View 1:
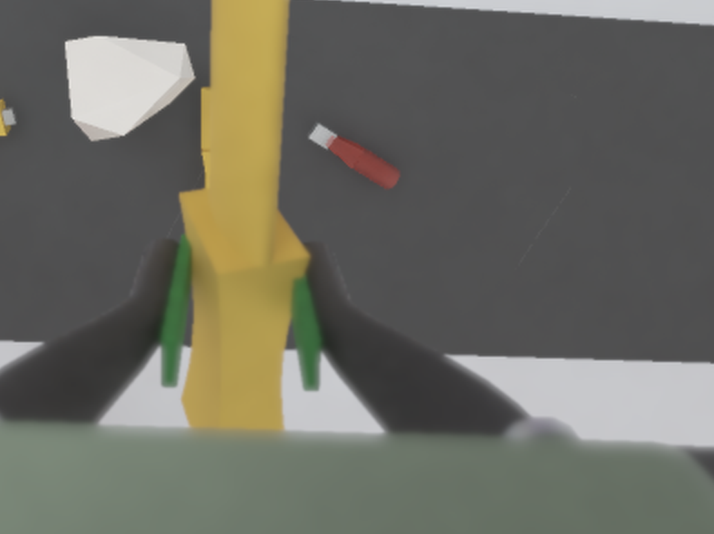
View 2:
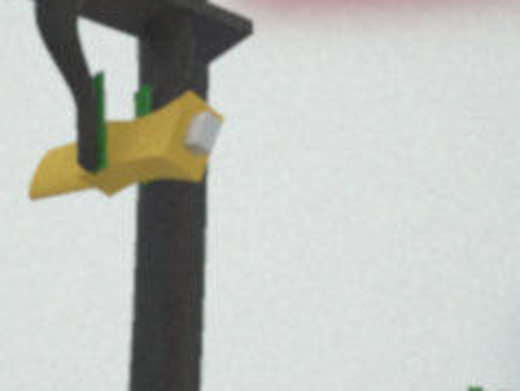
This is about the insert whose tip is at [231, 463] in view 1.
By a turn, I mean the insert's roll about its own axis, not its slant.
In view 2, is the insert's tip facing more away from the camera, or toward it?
Toward
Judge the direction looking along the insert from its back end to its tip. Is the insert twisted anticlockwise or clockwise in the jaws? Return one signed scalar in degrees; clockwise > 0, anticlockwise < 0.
-19
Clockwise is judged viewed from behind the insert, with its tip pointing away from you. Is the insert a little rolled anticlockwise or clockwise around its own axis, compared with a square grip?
Anticlockwise
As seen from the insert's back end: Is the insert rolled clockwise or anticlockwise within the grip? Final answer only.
Anticlockwise
